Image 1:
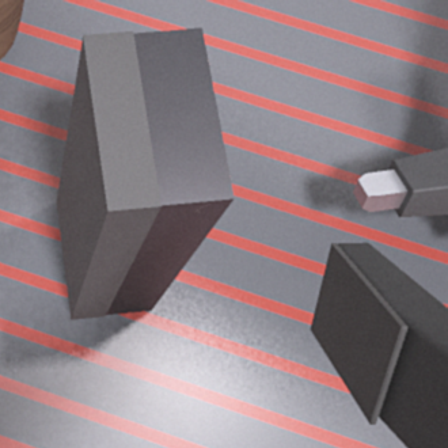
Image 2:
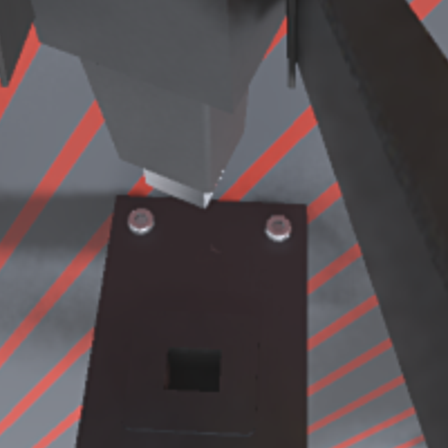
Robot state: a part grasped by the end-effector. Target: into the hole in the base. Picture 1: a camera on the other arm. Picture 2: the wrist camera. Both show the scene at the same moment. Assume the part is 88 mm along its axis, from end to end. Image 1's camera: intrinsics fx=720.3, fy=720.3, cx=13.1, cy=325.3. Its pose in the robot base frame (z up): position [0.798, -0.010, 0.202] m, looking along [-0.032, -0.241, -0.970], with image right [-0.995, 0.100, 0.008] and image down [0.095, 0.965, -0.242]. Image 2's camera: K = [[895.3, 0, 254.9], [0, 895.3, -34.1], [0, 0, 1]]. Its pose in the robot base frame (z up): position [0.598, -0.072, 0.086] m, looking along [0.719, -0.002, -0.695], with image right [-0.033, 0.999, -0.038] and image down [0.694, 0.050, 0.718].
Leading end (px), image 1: [360, 194]
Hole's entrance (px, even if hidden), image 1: [168, 205]
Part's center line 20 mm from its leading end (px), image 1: [435, 183]
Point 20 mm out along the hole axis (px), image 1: [246, 198]
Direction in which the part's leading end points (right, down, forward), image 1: [-0.99, 0.14, -0.02]
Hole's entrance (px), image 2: [193, 369]
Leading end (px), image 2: [187, 183]
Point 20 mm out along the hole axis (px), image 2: [190, 319]
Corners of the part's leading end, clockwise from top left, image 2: [174, 160], [217, 177], [201, 207], [157, 189]
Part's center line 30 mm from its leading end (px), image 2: [167, 35]
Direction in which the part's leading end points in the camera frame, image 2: [0.01, 0.68, 0.73]
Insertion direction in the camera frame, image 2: [-0.03, 0.69, 0.72]
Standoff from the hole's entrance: 51.6 mm
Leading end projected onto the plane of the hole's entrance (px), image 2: [194, 343]
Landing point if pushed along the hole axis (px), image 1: [165, 211]
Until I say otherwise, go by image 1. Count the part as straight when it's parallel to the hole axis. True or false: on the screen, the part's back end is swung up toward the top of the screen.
True
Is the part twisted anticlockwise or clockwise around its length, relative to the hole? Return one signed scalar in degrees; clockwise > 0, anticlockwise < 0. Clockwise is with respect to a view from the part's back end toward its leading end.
21.7
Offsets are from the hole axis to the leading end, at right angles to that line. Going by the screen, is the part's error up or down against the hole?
The error is down on the screen.
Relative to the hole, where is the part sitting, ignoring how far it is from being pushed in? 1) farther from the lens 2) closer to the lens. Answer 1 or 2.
1
